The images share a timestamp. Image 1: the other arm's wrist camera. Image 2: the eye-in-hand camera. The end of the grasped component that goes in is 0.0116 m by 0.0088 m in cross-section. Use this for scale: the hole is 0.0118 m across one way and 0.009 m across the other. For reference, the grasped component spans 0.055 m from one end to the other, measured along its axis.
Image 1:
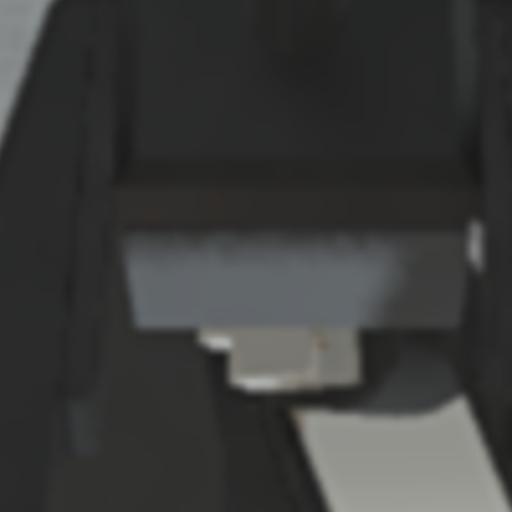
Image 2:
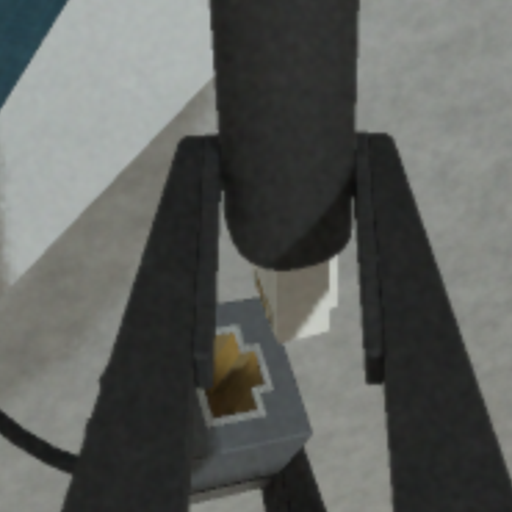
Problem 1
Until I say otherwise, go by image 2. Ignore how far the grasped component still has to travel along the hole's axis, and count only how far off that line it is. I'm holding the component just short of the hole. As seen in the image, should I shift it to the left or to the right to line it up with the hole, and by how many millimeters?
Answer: To the left, 2 mm
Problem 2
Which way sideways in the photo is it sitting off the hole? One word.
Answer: right
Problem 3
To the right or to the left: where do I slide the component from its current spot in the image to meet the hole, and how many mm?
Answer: To the left, 2 mm
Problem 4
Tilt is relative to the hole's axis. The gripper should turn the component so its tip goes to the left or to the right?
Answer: So the tip goes to the left.
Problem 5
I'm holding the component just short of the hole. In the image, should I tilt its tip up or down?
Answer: Up
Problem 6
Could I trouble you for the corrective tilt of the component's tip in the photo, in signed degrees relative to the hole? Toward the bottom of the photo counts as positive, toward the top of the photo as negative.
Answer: -12°
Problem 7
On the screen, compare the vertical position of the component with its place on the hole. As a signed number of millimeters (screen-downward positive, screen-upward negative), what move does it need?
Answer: +1 mm
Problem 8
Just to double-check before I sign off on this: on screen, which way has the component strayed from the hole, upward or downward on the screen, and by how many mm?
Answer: Upward, 1 mm
